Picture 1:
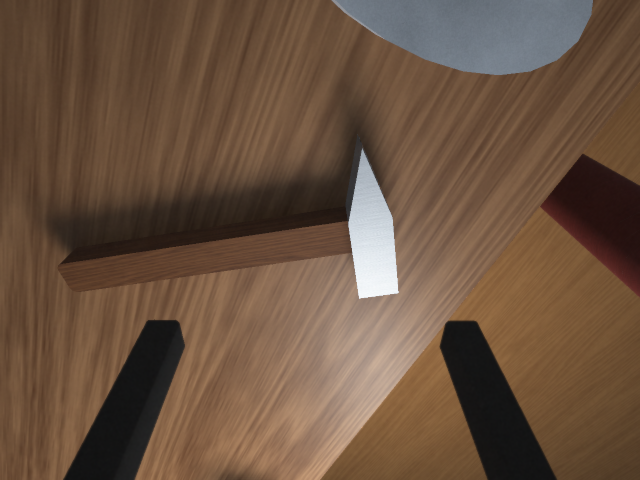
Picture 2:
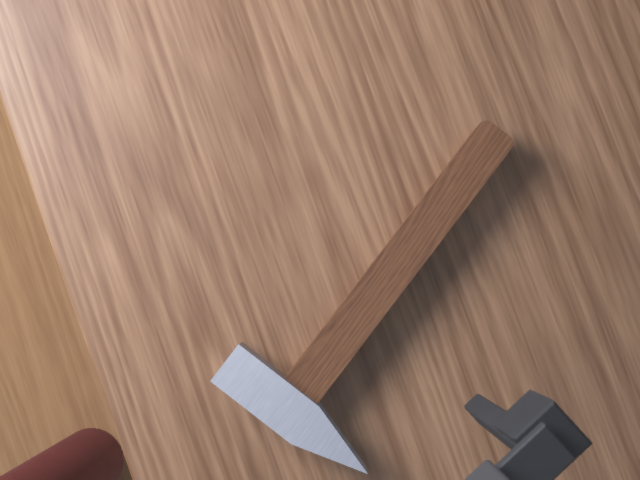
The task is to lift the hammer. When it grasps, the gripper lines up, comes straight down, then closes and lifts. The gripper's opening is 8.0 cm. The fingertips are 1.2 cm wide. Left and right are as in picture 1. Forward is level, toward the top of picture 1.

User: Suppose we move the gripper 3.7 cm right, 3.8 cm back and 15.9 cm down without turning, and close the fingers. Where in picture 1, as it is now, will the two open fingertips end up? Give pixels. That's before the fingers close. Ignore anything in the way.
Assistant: (309, 207) and (421, 208)

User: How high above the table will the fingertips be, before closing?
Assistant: 0.8 cm

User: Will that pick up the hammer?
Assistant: Yes.
